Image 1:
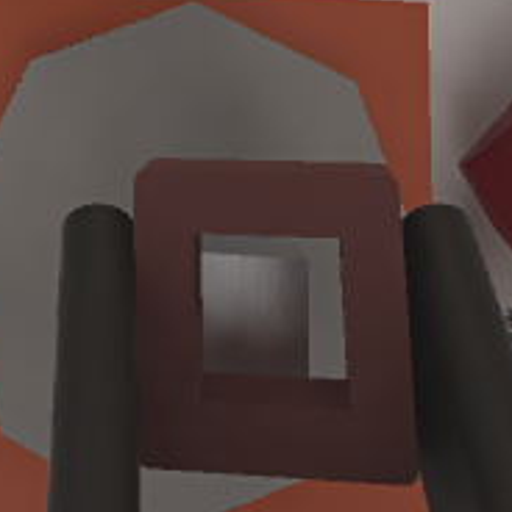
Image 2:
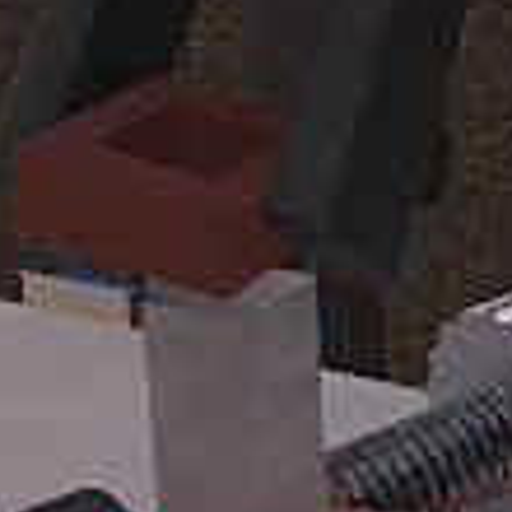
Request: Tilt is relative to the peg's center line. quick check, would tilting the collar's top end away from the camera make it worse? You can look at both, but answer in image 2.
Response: no
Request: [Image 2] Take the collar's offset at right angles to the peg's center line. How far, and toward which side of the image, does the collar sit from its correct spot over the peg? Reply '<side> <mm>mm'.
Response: left 4mm
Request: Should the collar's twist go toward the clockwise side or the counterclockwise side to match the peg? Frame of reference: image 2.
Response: clockwise
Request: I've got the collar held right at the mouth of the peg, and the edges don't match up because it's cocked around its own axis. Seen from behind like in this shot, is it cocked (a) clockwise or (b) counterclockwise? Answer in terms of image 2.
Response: b
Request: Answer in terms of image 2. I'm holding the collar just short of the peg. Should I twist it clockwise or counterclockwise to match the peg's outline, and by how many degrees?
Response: Clockwise, 3.5 degrees.
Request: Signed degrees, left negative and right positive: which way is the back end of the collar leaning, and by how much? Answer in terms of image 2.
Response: +7.5°
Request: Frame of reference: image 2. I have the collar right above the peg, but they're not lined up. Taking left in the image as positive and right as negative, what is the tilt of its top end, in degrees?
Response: -7.5°
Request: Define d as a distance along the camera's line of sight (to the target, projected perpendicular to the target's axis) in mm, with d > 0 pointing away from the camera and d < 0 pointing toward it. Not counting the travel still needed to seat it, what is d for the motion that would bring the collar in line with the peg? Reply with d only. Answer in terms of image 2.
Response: 3
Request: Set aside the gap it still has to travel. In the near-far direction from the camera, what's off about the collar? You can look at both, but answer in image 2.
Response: It's too near the camera.
